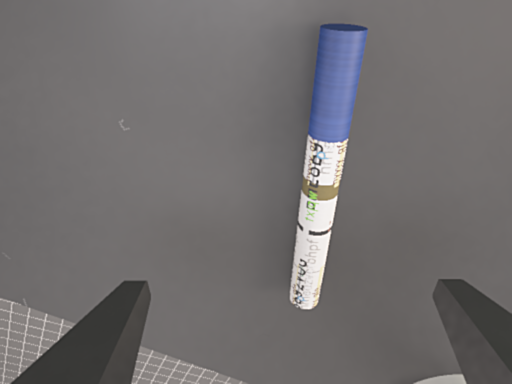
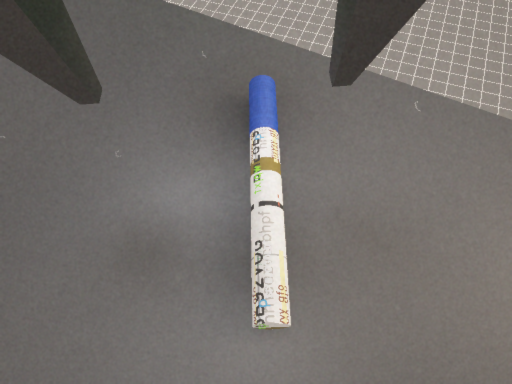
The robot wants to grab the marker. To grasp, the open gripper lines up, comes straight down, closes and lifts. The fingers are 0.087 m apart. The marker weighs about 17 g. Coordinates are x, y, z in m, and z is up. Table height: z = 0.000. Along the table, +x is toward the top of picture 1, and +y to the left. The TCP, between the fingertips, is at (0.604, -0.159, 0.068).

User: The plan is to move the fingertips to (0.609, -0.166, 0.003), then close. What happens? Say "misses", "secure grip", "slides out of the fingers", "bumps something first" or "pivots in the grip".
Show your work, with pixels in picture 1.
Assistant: Open fingertips: (199, 168) and (393, 167)
Their height above the table: 0.003 m
Way in: clear.
The fingers overlap it by 0.013 m from their tips.
Width at the pads: 0.016 m
Once gripped, the pads press on it head-on.
Weight: about 17 g
Center of mass: (319, 194), 0.011 m horizontally from the middle of where it's gripped
The pads can hold that.
Answer: secure grip
